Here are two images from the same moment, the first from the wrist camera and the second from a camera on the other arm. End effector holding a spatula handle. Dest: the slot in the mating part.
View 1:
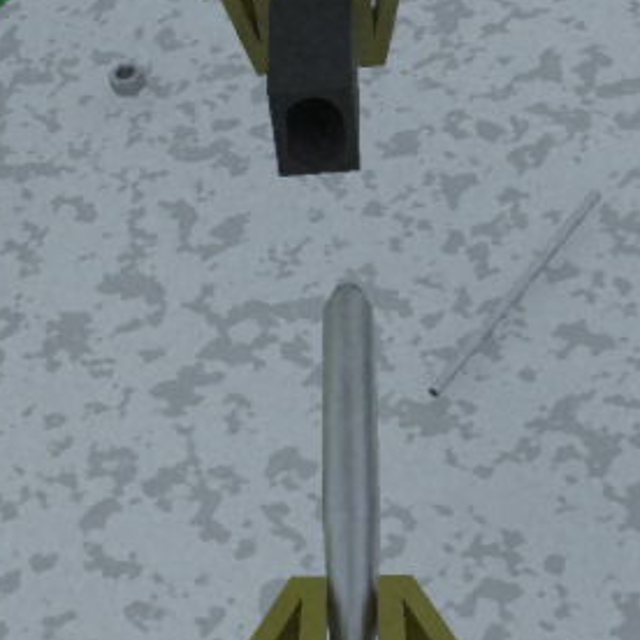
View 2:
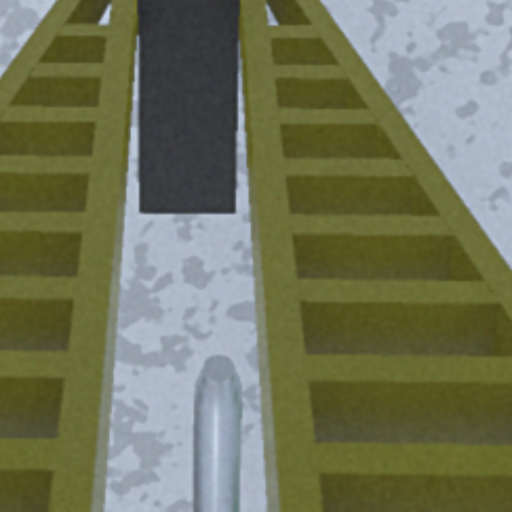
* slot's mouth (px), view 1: (314, 133)
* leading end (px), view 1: (349, 299)
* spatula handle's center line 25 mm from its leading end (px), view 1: (350, 447)
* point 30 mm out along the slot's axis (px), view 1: (313, 287)
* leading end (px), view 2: (218, 367)
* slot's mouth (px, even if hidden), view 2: (187, 186)
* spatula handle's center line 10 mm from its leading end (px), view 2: (217, 431)
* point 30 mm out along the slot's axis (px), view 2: (186, 391)
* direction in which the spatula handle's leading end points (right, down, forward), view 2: [0.00, -0.95, -0.31]
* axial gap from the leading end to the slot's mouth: 28.8 mm
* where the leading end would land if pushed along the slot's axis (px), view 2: (221, 173)
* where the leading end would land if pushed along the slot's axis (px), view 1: (347, 152)
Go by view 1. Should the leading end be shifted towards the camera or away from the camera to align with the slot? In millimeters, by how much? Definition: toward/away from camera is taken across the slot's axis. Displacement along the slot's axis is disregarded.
3.3 mm towards
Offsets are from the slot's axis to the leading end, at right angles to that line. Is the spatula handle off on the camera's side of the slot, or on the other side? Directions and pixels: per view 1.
the other side
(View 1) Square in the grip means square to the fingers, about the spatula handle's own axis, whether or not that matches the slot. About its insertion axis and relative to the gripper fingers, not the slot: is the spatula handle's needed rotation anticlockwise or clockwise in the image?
clockwise
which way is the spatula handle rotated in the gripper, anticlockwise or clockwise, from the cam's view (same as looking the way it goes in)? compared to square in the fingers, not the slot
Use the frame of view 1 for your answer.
anticlockwise
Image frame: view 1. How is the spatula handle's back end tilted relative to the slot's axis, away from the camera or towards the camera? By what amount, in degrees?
0 degrees
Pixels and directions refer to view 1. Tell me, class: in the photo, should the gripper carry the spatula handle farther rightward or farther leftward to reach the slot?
It should carry it farther leftward.
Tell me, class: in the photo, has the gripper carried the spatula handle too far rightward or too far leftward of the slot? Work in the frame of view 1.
It has carried it too far rightward.
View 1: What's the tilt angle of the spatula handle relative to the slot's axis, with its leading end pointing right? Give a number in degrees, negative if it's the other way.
0
